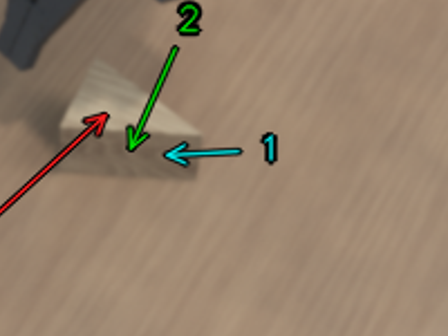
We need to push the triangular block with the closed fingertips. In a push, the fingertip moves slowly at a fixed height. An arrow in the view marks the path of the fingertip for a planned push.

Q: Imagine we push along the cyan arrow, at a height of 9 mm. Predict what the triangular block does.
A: It slides, and turns clockwise by about 10° (seen from above).
